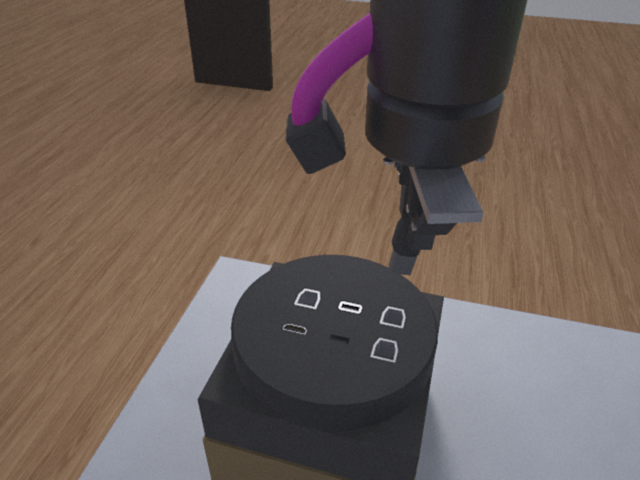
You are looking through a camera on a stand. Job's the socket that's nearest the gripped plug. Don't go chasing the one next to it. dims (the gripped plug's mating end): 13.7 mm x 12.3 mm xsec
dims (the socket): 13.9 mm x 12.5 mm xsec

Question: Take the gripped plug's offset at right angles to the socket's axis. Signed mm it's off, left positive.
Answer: 1.2 mm
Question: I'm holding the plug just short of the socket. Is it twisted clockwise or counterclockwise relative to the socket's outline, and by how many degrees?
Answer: Counterclockwise, 19 degrees.
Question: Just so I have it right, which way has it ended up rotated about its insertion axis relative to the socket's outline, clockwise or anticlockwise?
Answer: Anticlockwise
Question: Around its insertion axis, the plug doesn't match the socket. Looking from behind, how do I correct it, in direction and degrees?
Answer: Clockwise by 19°
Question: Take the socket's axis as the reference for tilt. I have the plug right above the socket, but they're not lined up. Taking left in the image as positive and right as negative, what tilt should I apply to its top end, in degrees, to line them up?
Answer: 8°
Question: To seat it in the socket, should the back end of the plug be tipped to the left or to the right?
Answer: left
